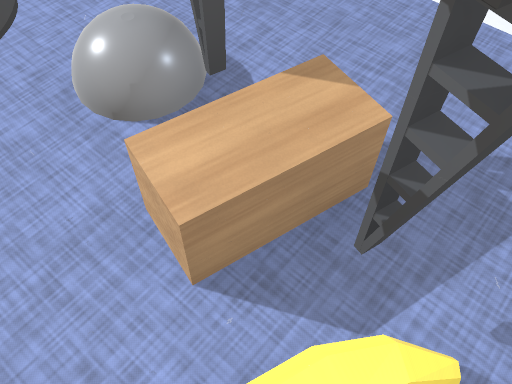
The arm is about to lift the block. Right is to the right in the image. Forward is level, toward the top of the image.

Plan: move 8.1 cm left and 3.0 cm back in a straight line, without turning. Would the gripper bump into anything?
No
